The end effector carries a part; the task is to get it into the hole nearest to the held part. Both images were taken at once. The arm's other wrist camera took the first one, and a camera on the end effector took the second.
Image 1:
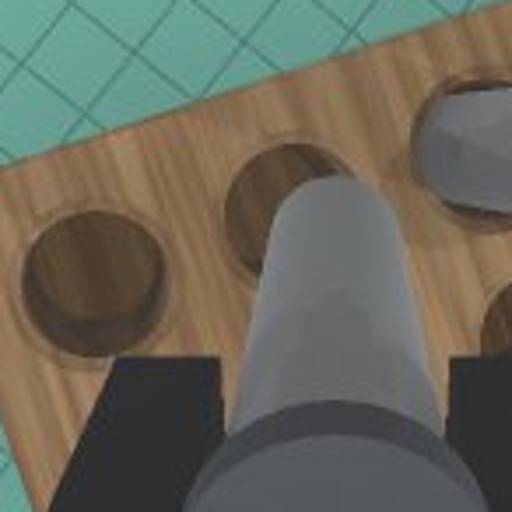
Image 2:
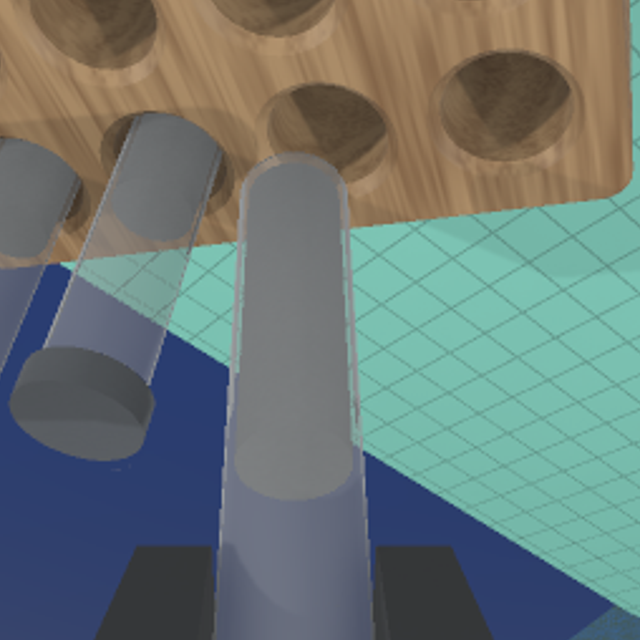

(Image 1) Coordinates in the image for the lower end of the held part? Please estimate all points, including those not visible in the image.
(335, 238)

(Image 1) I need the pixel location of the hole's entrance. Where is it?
(298, 216)

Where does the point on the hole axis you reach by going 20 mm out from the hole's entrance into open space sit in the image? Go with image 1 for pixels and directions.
(322, 226)

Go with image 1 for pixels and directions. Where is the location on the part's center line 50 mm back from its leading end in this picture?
(335, 361)

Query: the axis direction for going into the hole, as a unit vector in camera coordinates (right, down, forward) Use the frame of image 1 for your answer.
[-0.17, -0.05, 0.98]

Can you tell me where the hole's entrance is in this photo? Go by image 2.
(325, 144)

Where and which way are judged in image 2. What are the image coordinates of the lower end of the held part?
(293, 195)

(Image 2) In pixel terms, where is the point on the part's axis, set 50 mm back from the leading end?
(293, 453)

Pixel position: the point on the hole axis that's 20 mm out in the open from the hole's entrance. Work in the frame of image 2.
(304, 236)

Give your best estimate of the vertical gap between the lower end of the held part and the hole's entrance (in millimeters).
14 mm

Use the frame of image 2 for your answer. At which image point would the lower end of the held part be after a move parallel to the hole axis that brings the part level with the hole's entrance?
(309, 133)

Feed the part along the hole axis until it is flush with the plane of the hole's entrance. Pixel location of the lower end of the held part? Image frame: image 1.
(317, 230)

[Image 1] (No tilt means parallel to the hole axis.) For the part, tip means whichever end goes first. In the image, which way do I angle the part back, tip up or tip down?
Tip down

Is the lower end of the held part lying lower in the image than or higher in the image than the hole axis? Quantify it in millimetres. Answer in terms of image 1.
Lower, 2 mm

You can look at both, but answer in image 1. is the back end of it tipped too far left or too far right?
left

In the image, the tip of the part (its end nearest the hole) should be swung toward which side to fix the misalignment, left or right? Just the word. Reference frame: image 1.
left

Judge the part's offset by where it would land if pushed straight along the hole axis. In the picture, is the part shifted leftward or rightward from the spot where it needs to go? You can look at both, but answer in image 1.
It's shifted rightward.

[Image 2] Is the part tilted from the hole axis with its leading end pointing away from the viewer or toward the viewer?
Away

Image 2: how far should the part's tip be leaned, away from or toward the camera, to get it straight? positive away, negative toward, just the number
-9.8°
